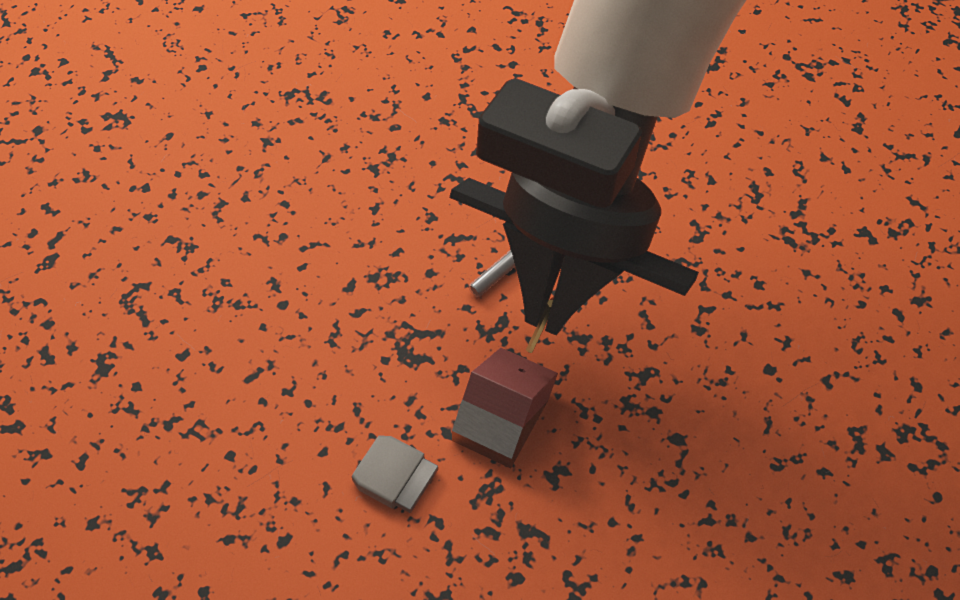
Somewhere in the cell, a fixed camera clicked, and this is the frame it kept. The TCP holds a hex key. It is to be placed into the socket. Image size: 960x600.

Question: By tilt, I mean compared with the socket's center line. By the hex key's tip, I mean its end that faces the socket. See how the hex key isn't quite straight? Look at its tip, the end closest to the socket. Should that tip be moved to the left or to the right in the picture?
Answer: Right
